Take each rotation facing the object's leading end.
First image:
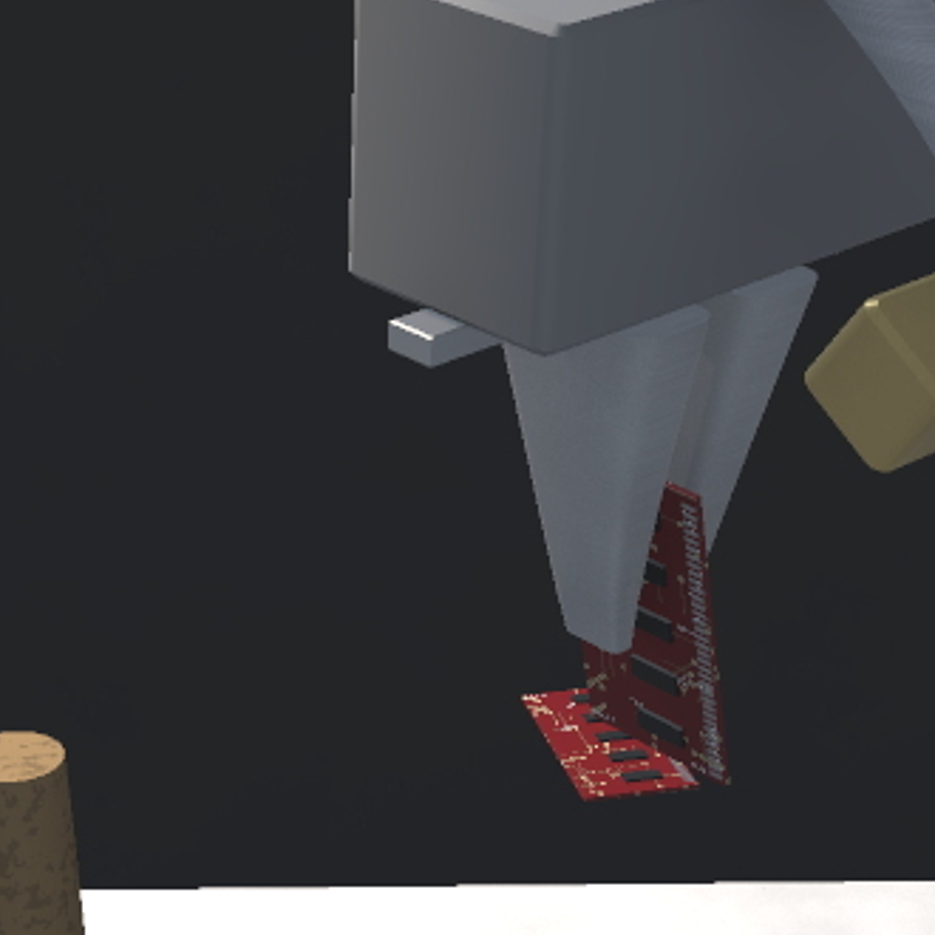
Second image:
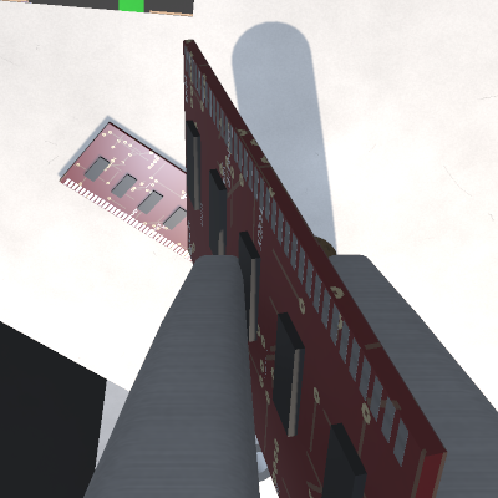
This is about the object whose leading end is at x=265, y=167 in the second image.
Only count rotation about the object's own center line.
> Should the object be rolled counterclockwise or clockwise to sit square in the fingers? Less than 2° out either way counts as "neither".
Clockwise
